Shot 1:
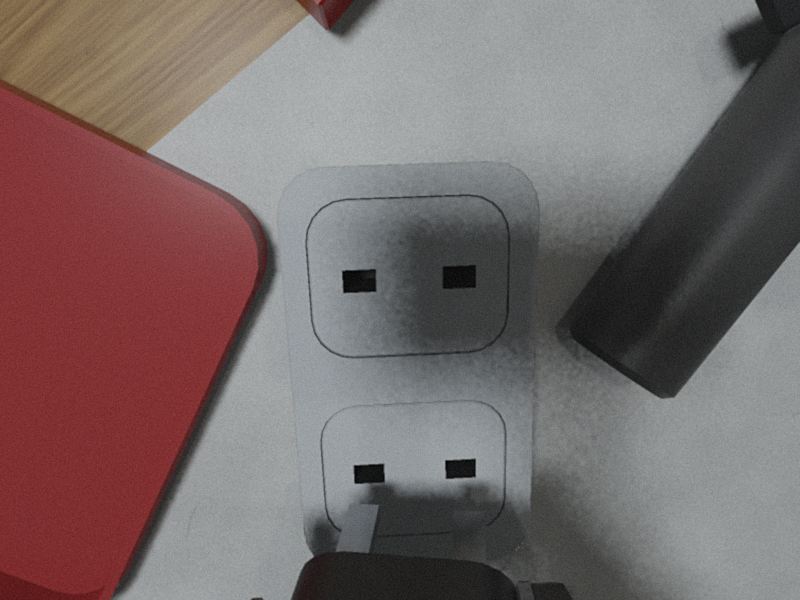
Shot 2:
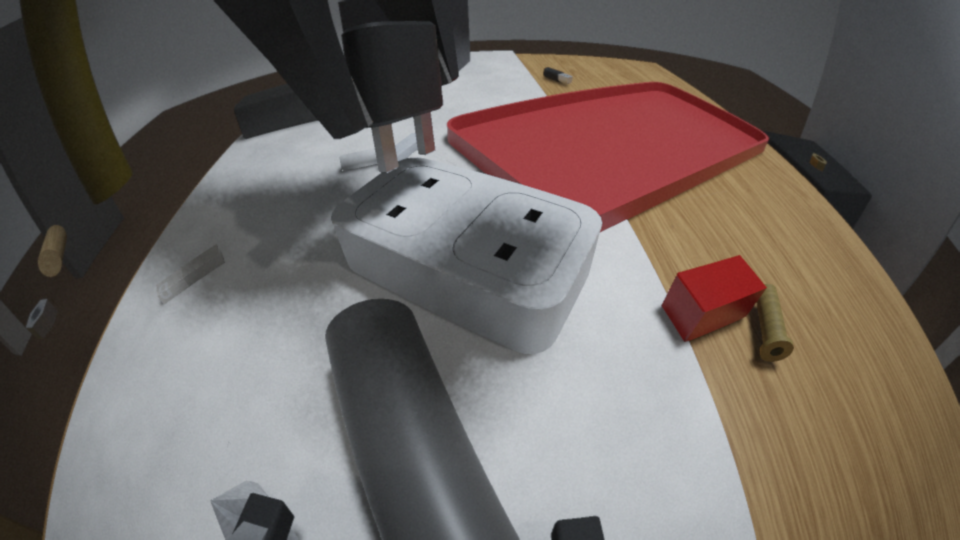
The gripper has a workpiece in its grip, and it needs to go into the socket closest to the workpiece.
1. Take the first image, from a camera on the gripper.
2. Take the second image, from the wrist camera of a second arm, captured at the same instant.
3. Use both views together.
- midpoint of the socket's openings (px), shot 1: [415, 471]
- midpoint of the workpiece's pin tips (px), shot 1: [416, 512]
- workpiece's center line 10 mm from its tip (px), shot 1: [411, 551]
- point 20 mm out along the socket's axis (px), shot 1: [422, 524]
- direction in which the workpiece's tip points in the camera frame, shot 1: [0.13, -0.39, 0.91]
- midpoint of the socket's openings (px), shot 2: [413, 196]
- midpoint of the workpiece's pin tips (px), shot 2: [409, 161]
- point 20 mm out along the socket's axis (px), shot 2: [406, 152]
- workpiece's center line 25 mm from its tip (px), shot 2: [399, 96]
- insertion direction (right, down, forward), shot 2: [0.03, 0.69, 0.73]
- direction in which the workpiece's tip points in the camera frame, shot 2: [0.08, 0.84, 0.54]
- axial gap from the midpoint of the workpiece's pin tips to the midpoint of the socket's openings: 1.6 cm
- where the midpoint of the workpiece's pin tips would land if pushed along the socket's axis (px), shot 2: [414, 195]
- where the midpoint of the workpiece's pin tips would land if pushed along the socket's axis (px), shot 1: [411, 472]
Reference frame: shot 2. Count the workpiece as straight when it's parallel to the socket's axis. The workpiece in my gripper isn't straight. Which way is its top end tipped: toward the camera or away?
Away from the camera.
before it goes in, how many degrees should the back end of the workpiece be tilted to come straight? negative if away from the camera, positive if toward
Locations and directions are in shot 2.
+14°
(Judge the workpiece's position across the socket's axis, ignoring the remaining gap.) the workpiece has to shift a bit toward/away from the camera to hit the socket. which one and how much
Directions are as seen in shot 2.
toward, 1 mm
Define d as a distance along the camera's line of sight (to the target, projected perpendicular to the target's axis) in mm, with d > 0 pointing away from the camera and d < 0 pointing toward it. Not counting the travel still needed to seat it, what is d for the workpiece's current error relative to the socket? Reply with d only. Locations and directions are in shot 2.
1
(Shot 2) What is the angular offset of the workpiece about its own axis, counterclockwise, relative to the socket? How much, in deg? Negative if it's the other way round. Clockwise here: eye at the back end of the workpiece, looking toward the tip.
0
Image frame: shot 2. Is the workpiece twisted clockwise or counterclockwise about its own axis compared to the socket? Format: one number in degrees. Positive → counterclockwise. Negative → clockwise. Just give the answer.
0
